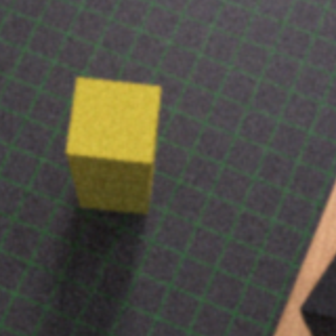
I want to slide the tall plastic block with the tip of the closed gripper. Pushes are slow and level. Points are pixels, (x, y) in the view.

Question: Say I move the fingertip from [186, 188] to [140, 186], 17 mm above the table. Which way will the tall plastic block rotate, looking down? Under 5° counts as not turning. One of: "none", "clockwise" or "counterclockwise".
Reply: clockwise
